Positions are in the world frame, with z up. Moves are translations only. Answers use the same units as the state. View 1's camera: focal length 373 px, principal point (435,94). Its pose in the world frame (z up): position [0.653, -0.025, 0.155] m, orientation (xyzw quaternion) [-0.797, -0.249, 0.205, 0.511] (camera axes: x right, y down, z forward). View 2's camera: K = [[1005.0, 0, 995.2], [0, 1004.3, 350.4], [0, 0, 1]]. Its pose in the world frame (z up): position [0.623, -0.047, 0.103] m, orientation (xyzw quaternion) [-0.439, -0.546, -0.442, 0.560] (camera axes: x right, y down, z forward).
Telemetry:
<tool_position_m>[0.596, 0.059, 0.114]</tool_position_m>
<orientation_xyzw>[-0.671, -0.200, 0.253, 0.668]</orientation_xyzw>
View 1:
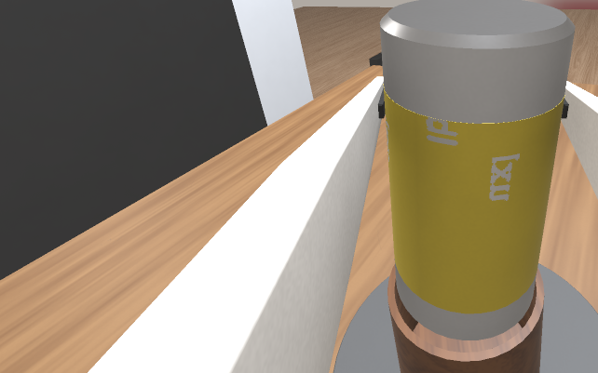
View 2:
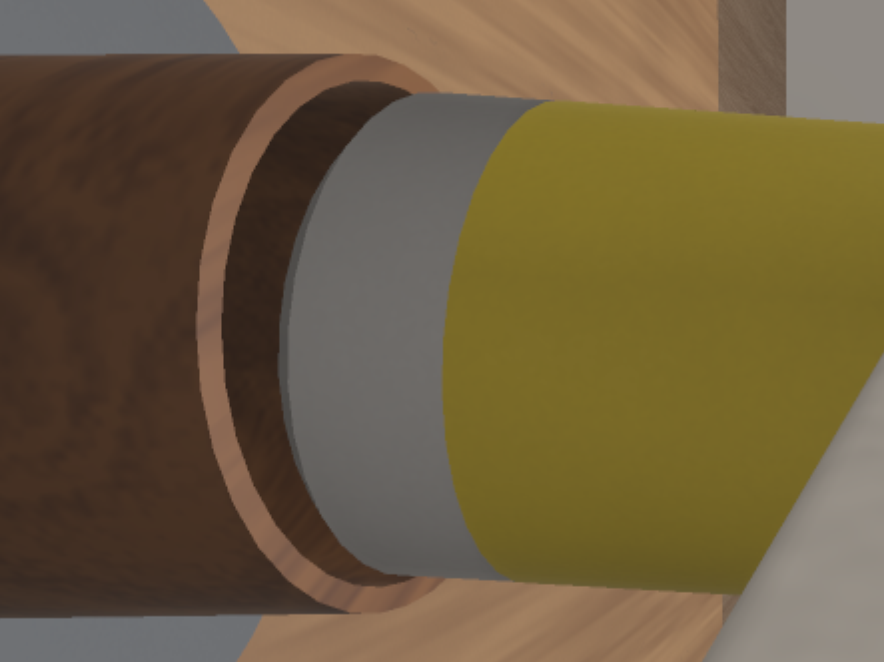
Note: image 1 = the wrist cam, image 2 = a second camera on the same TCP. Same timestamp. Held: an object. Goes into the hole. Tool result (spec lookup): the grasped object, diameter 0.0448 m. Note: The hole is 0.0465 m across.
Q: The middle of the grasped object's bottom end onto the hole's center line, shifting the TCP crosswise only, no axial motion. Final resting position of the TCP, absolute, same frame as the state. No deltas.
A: [0.596, 0.059, 0.114]
